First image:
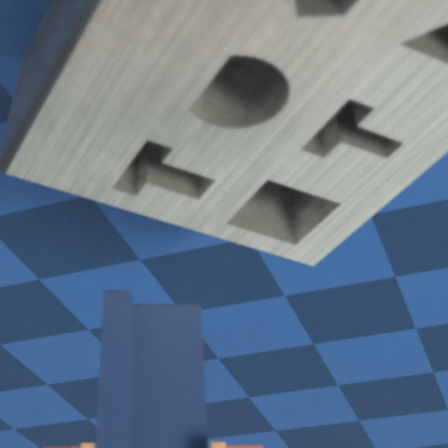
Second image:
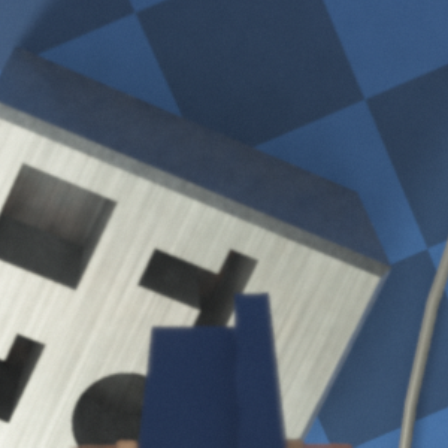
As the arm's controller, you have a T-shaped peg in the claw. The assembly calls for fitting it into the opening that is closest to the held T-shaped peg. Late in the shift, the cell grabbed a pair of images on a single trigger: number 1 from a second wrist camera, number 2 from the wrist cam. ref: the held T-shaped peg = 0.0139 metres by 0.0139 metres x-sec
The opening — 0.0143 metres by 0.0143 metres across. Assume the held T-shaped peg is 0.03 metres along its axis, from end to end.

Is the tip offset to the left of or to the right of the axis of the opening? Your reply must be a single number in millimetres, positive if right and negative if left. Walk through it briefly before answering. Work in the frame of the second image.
Tip at [210, 346], opening at [191, 285]
Gap along the axis ≈ 21.5 mm
Pushed straight in, it lands at [203, 259]
Its miss has a component of 13.2 px right
Scale that way ≈ 7.07 px/mm
Offset = 13.2 / 7.07 = 1.9 mm
So: 1.9
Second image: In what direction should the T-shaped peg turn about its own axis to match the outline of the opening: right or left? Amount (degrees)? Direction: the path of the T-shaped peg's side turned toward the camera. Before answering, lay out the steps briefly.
Across its tip, its midline runs from [155, 346] to [264, 346]
Matched to the opening, that would run from [160, 325] to [259, 367]
So it's rolled about 25° left
So: right, 25 degrees
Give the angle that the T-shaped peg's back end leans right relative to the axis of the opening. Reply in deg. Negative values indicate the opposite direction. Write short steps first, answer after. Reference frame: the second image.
Tip at [210, 346]
10 mm back along its center line: [210, 397]
If it were straight, that would be at [214, 398]
The difference has a component of 3.9 px left
At about 9.13 px/mm, that's 3.9 / 9.13 = 0.4 mm
Its back end leans asin(0.4 / 10) = 2° that way, so its tip points right
So: -2
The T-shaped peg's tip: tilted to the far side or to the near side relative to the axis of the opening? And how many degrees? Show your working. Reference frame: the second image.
If it were straight, the T-shaped peg would be seen about 32° from end-on
It's seen about 31° from end-on
Its back end leans 32 - 31 = 1° to the near side, so its tip points to the far side
So: far side, 1 degree
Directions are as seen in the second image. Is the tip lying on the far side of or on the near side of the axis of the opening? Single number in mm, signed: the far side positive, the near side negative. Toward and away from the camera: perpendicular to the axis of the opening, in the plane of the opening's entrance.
-3.8
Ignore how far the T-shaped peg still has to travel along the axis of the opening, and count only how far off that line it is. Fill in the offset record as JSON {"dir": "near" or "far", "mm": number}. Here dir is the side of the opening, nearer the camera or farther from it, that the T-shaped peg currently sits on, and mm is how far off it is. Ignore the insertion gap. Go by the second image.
{"dir": "near", "mm": 3.8}
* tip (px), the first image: [152, 311]
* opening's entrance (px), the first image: [168, 177]
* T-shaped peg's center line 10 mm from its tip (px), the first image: [152, 380]
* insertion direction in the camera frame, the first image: [0.03, -0.67, 0.74]
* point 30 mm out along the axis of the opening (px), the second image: [198, 423]
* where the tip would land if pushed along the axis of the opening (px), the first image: [158, 191]
